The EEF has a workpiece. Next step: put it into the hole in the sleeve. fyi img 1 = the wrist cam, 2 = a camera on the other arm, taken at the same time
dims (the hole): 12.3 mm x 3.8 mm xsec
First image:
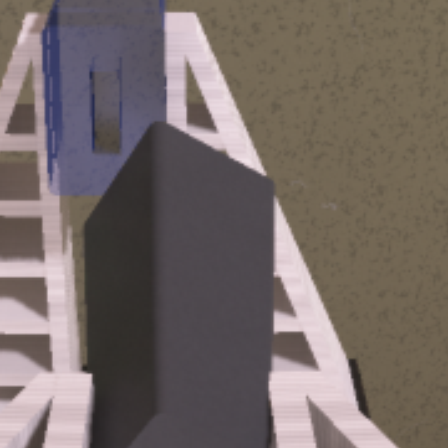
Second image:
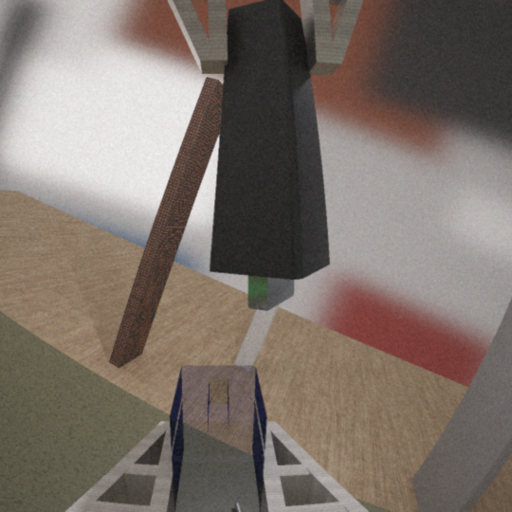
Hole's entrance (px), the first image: (105, 113)
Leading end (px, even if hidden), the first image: (178, 184)
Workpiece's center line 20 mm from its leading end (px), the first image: (178, 271)
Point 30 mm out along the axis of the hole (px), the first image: (92, 214)
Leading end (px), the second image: (272, 301)
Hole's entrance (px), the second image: (218, 389)
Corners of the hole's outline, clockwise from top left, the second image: (209, 376), (227, 376), (229, 403), (207, 403)
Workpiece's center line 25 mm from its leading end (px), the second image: (272, 158)
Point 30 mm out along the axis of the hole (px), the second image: (218, 233)
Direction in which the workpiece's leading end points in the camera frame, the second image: [0.02, 0.99, 0.14]
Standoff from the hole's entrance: 18.0 mm
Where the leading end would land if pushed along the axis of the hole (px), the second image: (268, 393)
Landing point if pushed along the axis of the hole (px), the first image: (176, 128)
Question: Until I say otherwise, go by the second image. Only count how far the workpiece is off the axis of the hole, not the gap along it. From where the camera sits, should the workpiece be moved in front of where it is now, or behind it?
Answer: behind
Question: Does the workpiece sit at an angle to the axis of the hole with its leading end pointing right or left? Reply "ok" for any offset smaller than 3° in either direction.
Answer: ok
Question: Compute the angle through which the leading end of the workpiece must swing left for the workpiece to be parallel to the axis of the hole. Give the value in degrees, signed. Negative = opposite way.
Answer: +1
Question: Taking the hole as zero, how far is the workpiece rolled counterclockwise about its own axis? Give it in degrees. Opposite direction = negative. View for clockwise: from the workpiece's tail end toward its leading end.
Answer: -32
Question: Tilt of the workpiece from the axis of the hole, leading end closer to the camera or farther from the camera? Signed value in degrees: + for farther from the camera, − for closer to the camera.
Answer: +1
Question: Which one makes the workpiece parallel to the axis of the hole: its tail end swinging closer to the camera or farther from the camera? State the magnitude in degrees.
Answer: 1° farther
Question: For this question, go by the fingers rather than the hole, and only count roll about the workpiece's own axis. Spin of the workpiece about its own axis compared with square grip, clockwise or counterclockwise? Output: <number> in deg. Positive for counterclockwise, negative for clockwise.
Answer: -32
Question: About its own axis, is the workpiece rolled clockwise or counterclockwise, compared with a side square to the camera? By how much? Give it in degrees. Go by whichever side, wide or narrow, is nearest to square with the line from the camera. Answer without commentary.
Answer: 24° clockwise
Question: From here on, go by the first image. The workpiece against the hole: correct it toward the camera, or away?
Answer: toward the camera
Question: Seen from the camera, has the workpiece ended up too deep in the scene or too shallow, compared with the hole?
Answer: Too deep
